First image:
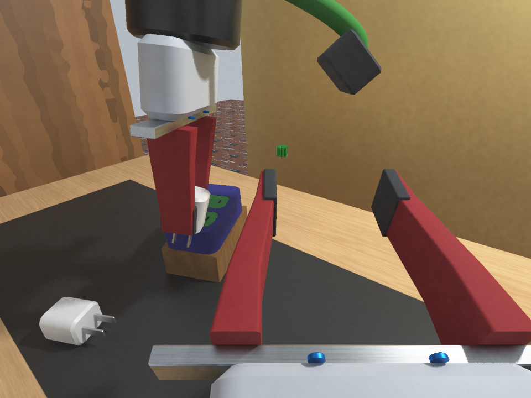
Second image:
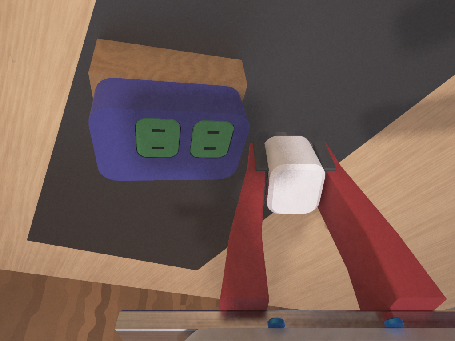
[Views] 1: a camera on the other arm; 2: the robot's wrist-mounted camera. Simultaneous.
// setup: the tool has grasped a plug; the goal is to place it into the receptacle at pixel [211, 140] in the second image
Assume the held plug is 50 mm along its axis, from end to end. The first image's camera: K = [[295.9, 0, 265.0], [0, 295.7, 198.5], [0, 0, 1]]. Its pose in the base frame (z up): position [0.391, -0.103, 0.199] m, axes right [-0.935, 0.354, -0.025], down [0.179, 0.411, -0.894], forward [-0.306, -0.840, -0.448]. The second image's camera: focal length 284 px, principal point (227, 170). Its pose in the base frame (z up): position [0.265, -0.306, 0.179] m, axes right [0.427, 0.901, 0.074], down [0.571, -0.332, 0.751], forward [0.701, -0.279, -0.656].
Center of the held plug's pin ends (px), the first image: (181, 243)
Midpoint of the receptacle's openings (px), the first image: (201, 217)
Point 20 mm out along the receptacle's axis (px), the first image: (197, 200)
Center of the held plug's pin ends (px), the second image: (279, 142)
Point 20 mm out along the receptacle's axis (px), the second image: (216, 166)
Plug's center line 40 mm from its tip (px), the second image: (292, 180)
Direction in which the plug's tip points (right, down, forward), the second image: [0.00, -0.54, 0.84]
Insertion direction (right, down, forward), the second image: [-0.17, -0.75, 0.63]
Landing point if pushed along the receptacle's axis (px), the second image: (278, 139)
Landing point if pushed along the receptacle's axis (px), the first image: (181, 246)
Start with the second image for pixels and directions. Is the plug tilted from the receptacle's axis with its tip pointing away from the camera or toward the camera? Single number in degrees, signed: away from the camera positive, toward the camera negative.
19
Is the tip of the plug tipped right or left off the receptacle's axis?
Right
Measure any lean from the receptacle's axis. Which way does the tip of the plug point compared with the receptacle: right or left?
Right
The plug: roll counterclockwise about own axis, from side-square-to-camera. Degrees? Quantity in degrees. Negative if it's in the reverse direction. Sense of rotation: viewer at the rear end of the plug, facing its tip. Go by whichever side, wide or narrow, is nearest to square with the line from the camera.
-22
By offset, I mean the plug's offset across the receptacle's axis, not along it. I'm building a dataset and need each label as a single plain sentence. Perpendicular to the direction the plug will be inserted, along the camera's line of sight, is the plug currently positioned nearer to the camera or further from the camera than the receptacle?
It is positioned further from the camera.
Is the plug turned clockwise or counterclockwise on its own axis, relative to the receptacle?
Counterclockwise
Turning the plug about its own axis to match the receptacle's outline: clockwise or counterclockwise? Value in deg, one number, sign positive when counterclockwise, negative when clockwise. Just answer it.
-10
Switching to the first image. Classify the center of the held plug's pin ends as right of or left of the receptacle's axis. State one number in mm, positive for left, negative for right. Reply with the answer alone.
22
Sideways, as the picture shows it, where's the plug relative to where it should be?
Too far left
